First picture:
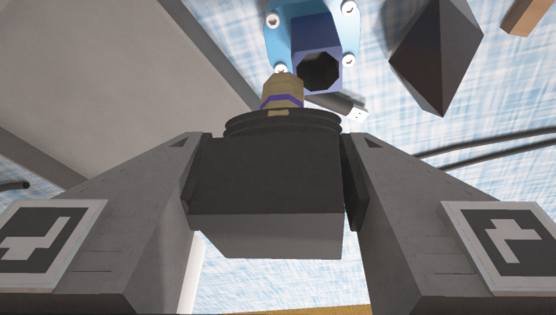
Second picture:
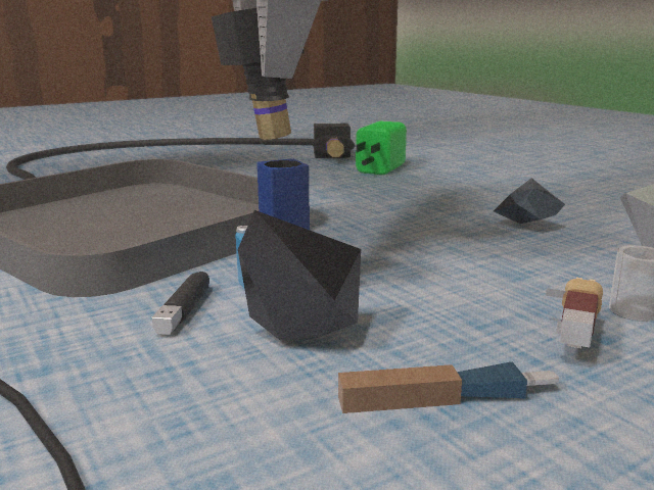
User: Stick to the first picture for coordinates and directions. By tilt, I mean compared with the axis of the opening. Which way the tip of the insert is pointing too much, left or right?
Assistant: It points too much to the right.
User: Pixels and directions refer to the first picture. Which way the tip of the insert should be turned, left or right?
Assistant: It should be turned to the left.
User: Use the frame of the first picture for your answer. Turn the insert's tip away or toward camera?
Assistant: away
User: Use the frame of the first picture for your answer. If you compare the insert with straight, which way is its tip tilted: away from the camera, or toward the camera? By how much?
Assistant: Toward the camera, 8 degrees
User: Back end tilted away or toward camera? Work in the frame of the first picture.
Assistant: away
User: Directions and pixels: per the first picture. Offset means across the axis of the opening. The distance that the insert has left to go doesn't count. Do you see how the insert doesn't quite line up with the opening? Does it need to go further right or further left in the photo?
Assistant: It needs to go further right.
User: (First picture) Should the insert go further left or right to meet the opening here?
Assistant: right
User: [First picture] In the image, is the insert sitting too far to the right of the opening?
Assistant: No
